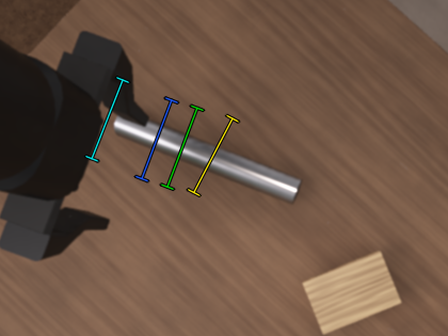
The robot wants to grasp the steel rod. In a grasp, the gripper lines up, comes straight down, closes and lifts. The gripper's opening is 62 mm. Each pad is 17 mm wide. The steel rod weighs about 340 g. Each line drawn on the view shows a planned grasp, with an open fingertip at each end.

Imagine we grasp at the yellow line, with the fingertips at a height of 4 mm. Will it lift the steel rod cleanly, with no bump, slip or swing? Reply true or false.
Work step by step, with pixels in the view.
Open fingertips: (193, 192) and (232, 118)
Way in: clear.
The fingers overlap it by 16 mm from their tips.
Width at the pads: 20 mm
Once gripped, the pads press on it head-on.
Weight: about 340 g
Center of mass: (209, 157), 0 mm horizontally from the middle of where it's gripped
The pads can hold that.
Answer: true
